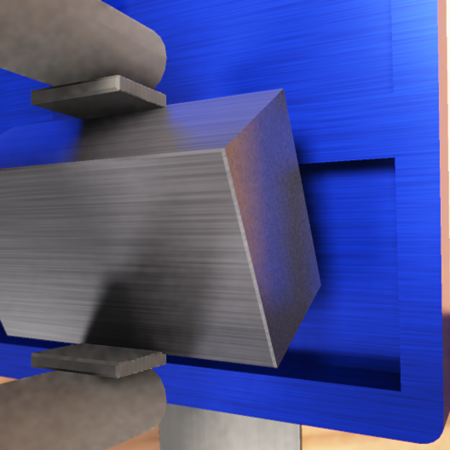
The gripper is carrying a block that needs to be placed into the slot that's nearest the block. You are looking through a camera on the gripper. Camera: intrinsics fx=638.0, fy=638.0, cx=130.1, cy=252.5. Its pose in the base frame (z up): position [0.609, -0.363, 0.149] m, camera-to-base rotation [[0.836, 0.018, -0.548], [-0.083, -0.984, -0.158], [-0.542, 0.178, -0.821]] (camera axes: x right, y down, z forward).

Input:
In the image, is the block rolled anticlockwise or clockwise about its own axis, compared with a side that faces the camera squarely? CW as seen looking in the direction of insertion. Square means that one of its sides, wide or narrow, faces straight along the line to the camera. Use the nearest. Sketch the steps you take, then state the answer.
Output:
Across its leading end, its midline runs from (130,109) to (181,278)
Square to the camera, that would run from (91,131) to (222,266)
So it's rolled about 34° clockwise
Final answer: Clockwise
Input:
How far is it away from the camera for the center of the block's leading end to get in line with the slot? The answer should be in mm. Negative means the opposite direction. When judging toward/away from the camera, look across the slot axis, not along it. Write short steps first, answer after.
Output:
Leading end at (157,199), slot at (232,272)
Gap along the axis ≈ 15.8 mm
Pushed straight in, it lands at (194,191)
Its miss has a component of 8.7 px further from the camera
Scale that way ≈ 4.19 px/mm
Offset = 8.7 / 4.19 = 2.1 mm
Final answer: -2.1
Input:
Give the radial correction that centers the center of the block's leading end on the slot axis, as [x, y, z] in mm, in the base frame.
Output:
[7.7, -17.7, 0.0]
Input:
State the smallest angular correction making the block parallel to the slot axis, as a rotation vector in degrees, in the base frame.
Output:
[-21, 1, 0]
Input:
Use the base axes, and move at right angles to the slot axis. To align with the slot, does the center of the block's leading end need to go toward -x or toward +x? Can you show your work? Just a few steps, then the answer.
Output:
Move toward the bottom of the picture ≈ 19.2 mm, along [0.30, -0.96, 0.00]
Move further from the camera ≈ -2.1 mm, along [-0.96, -0.30, 0.00]
x: 19.2 × 0.3 + -2.1 × -0.96 = 7.8 mm
Final answer: +x
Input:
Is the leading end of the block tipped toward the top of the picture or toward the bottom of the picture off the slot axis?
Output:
Up
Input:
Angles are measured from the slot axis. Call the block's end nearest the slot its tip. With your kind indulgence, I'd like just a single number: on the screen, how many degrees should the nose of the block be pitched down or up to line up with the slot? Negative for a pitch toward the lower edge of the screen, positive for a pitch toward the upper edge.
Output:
-19°
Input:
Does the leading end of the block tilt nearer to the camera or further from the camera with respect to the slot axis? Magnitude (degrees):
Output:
Nearer, 8 degrees
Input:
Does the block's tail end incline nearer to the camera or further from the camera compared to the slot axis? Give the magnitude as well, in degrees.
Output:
Further, 8 degrees
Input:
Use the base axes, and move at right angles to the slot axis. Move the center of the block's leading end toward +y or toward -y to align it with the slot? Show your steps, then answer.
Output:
Move toward the bottom of the picture ≈ 19.2 mm, along [0.30, -0.96, 0.00]
Move further from the camera ≈ -2.1 mm, along [-0.96, -0.30, 0.00]
y: 19.2 × -0.96 + -2.1 × -0.3 = -17.8 mm
Final answer: -y
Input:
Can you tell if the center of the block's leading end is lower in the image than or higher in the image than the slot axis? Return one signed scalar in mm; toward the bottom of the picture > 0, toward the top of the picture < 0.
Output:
-19.2
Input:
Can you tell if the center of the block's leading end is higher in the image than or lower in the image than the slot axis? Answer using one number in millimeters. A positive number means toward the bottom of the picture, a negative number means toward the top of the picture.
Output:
-19.2
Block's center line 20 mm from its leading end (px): (103,251)
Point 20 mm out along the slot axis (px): (188,294)
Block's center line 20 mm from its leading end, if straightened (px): (97,212)
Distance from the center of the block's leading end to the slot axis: 19.3 mm
